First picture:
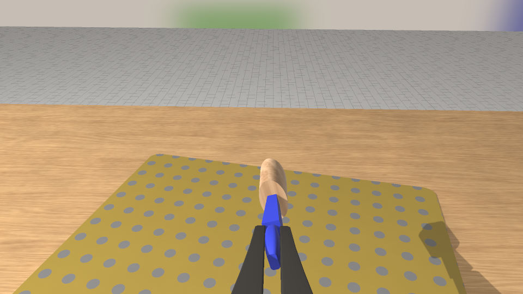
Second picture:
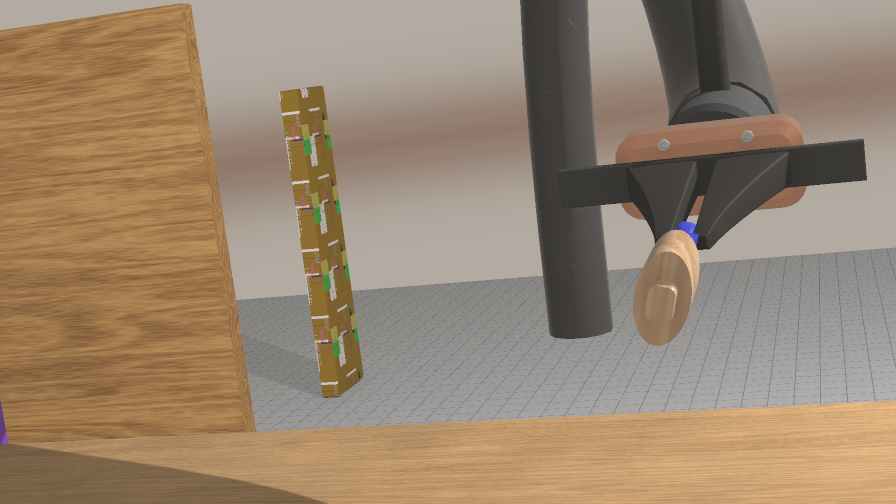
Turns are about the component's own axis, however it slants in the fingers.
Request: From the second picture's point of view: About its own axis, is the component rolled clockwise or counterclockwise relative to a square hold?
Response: clockwise

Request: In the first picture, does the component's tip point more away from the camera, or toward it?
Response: away

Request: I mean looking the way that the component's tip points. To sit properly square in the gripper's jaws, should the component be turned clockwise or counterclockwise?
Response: clockwise

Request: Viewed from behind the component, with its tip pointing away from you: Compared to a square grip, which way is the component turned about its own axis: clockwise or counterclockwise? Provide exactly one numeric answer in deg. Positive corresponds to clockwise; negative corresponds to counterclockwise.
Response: -16
